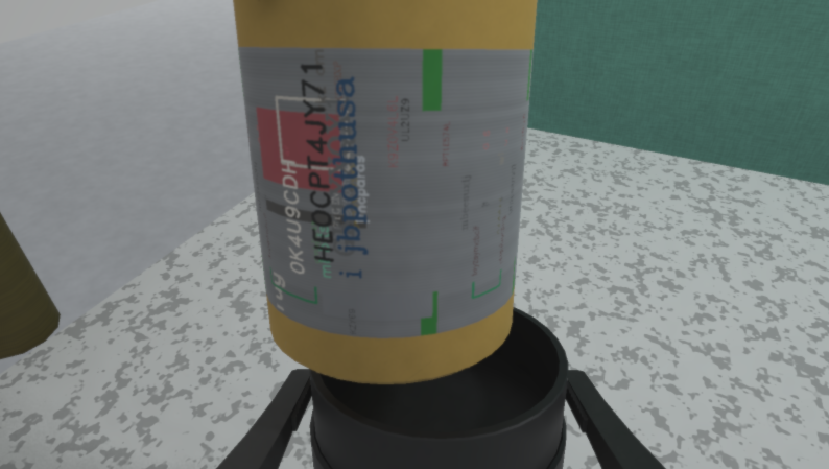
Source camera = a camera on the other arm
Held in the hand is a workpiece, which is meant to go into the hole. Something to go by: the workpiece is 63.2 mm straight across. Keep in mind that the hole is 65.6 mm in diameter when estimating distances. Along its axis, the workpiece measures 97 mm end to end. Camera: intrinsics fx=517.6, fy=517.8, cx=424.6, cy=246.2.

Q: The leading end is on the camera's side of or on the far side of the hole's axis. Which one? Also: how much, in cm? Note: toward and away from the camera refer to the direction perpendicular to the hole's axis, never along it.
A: 0.01 cm to the camera's side
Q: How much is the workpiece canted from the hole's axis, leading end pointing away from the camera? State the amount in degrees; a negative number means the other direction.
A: -0.6
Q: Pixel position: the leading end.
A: [392, 317]
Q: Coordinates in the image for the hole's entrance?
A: [438, 349]
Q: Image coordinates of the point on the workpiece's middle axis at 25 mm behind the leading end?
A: [391, 229]
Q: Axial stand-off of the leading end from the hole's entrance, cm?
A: 1.02 cm
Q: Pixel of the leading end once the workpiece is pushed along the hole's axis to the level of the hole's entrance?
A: [393, 349]
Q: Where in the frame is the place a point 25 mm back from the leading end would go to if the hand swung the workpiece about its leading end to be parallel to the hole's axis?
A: [390, 230]
